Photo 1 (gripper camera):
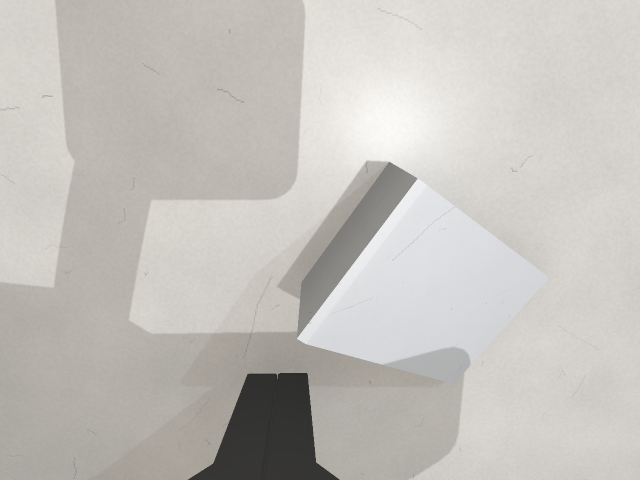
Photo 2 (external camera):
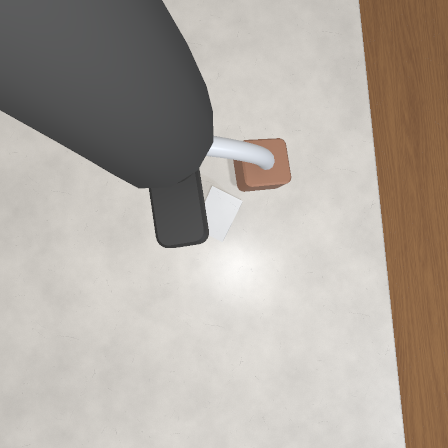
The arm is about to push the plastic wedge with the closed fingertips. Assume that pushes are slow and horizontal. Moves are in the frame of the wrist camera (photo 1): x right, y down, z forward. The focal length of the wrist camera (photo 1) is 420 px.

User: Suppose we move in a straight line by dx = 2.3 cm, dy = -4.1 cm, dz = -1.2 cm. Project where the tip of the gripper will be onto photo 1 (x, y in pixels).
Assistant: [378, 222]

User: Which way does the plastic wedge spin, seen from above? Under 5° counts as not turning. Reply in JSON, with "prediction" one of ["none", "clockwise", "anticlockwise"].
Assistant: {"prediction": "clockwise"}

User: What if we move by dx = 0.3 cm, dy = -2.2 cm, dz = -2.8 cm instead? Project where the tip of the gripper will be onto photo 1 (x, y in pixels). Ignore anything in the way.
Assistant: [282, 326]

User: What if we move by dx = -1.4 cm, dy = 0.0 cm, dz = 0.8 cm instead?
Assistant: [227, 380]
